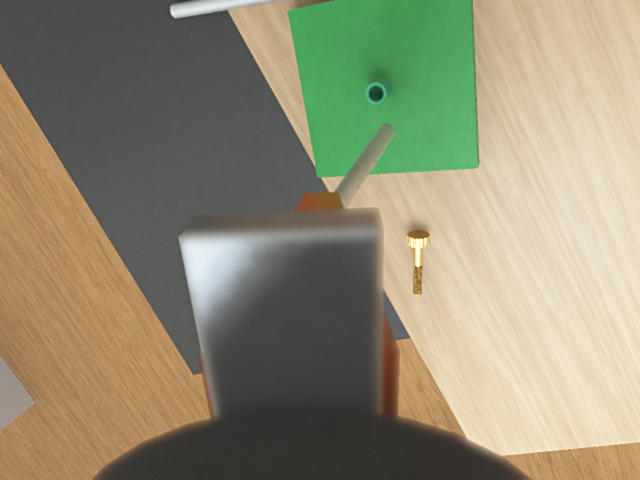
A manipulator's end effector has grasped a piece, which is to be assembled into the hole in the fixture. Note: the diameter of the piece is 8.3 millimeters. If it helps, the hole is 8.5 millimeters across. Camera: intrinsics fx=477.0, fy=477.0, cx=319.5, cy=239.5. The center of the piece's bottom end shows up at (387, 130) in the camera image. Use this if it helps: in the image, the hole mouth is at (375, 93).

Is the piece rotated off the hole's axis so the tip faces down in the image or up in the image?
Up
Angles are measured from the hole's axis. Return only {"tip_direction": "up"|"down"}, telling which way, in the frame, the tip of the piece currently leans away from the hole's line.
{"tip_direction": "up"}
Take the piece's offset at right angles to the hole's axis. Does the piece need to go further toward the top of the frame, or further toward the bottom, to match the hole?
Further toward the top
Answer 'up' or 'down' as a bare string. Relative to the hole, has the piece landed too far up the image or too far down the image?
down
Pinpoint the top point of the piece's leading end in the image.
(387, 123)
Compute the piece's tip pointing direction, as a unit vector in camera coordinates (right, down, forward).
[0.36, -0.55, 0.75]
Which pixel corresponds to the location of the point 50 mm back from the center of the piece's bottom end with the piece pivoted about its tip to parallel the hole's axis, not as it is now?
(359, 157)
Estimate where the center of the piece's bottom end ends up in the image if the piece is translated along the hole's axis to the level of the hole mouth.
(394, 123)
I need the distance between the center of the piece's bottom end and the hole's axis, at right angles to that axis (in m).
0.0190 m
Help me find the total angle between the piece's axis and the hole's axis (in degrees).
9 degrees
